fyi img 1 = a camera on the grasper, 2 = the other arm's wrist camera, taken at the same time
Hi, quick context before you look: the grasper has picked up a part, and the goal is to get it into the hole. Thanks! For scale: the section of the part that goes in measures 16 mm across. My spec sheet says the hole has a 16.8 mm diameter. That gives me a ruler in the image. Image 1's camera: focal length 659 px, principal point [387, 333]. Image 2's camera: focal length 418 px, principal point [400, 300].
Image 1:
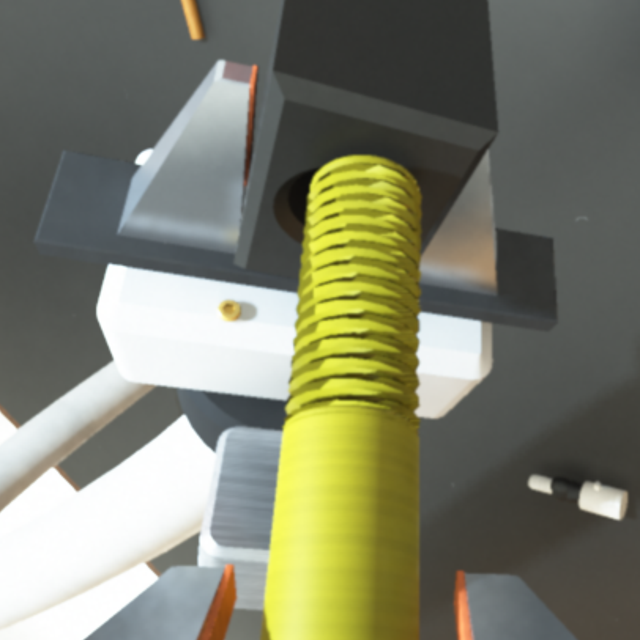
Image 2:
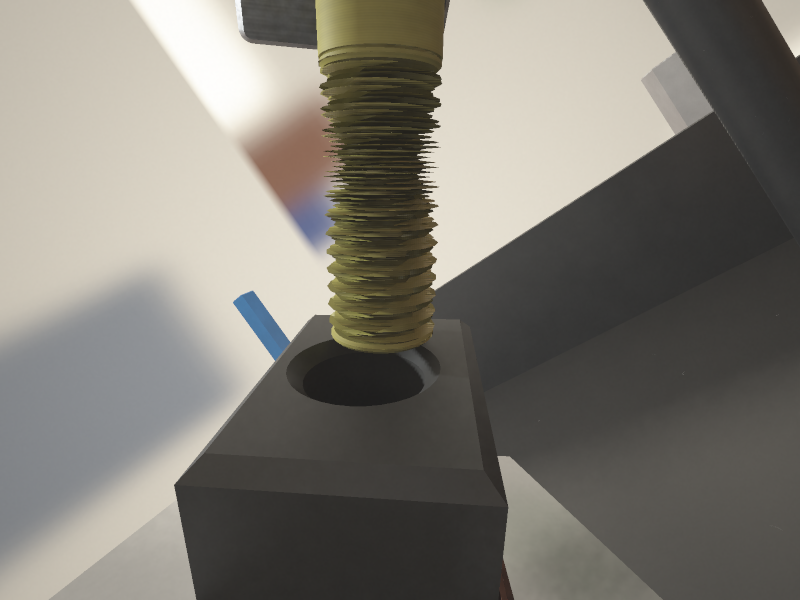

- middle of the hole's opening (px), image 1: [341, 214]
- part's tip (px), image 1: [365, 192]
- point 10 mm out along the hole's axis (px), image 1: [337, 268]
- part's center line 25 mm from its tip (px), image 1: [356, 347]
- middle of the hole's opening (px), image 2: [364, 364]
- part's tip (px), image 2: [382, 333]
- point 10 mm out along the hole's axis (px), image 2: [362, 294]
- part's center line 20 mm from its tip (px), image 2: [381, 198]
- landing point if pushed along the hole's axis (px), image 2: [382, 342]
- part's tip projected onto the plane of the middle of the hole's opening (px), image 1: [365, 184]
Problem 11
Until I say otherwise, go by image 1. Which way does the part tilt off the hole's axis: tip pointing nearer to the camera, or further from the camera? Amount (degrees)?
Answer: 0°
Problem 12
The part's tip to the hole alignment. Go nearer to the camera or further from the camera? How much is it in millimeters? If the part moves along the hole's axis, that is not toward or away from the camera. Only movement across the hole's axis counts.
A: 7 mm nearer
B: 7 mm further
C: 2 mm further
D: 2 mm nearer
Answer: B
